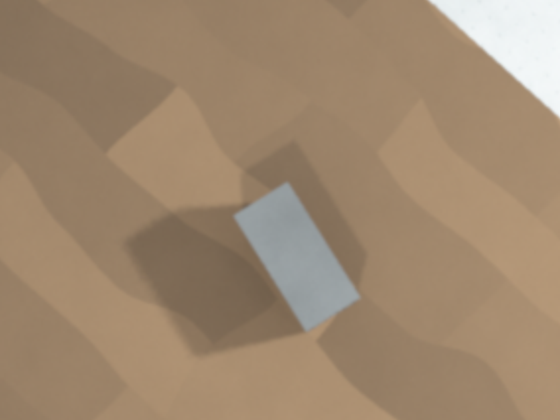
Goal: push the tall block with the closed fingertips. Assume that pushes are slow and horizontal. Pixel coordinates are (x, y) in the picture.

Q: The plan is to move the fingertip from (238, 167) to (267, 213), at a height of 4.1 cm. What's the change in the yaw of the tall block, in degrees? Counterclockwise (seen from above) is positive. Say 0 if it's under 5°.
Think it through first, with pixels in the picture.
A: In the picture, it goes mostly down.
The center of mass is at (298, 261).
The push's line passes through the center of mass.
Pushing down, through the center of mass, slides it with almost no turn.
Answer: 0
